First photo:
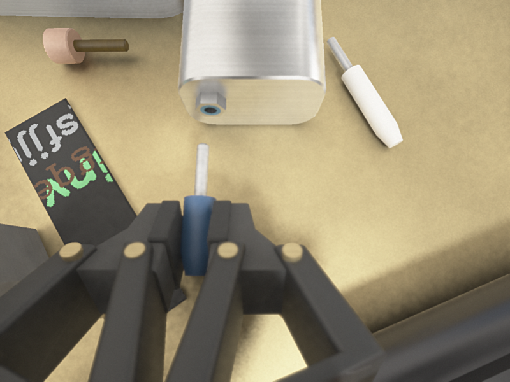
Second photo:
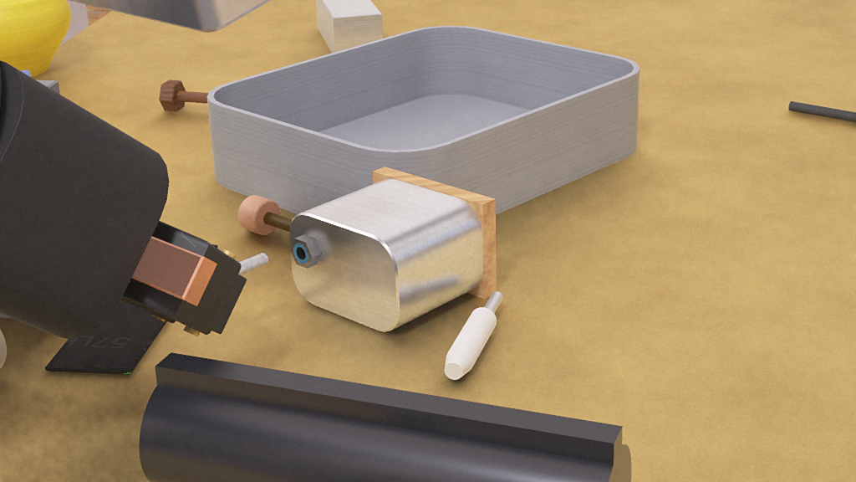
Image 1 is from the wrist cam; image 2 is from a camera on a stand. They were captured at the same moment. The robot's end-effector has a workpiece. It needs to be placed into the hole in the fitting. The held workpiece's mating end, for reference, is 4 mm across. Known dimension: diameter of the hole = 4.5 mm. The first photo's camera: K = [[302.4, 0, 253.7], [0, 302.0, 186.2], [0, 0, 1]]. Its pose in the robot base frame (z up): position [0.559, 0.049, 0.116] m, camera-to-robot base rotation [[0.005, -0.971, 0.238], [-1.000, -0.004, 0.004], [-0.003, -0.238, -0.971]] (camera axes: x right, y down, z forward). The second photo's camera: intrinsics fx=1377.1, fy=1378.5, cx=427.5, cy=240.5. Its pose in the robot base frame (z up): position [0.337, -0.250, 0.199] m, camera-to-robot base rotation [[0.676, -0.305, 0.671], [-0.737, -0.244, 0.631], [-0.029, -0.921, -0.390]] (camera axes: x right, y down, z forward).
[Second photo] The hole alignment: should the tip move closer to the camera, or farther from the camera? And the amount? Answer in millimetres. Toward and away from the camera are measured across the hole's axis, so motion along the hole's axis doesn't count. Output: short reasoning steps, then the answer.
The second photo: tip at [265, 258], hole at [300, 253]
The first photo: tip at [203, 144], hole at [210, 110]
Let g be the gap along the axis, d the offset away from the second photo's camera, and s the offset downward in the second photo
s ≈ -3.0 mm
In the second photo it looks 10.9 mm out along the axis: 0.8 g + 0.6 d = 10.9
In the first photo it looks -1.9 mm across the axis (right is positive): -0.78 d + 0.62 s = -1.9
Solving: g = 13.6 mm, d = 0.1 mm
Answer: 0.1 mm closer
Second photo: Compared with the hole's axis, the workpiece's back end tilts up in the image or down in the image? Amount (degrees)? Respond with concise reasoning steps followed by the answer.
Tip at [265, 258]
10 mm back along its center line: [241, 268]
If it were straight, that would be at [241, 268]
The difference has a component of 0.1 px up in the image
At about 3.17 px/mm, that's 0.1 / 3.17 = 0.0 mm
Its back end leans asin(0.0 / 10) = 0° that way
Answer: 0 deg
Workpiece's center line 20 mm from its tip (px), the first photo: [200, 205]
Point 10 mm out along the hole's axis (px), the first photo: [209, 137]
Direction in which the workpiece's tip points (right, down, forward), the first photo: [0.01, -0.97, 0.24]
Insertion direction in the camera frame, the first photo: [0.00, -0.97, 0.24]
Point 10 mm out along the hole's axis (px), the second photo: [278, 263]
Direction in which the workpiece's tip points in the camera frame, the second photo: [0.68, -0.30, 0.67]
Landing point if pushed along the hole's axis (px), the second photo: [297, 245]
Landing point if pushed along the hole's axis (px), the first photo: [205, 106]
